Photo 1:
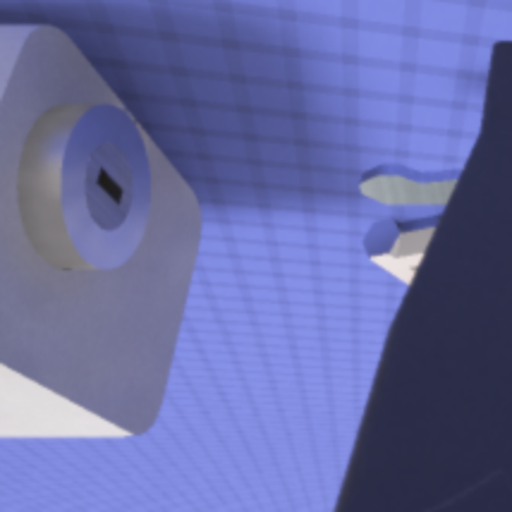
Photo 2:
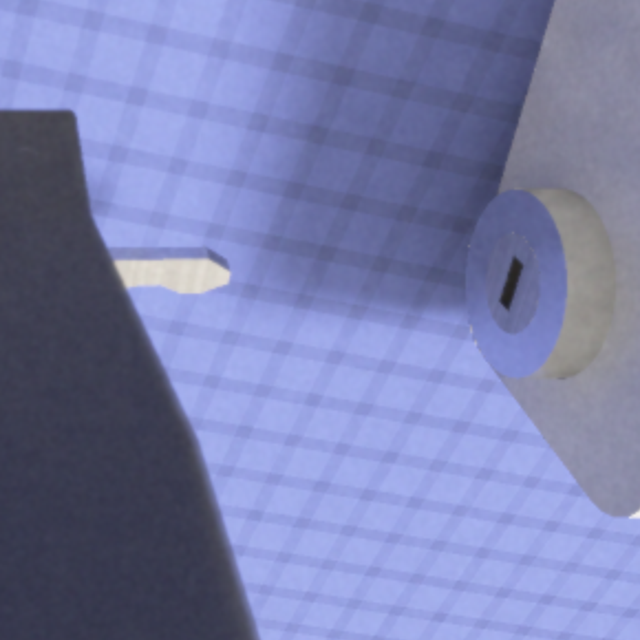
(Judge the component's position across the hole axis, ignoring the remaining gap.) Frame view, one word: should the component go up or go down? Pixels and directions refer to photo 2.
down
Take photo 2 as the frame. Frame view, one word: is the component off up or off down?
up
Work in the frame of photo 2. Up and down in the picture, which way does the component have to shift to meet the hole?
Down
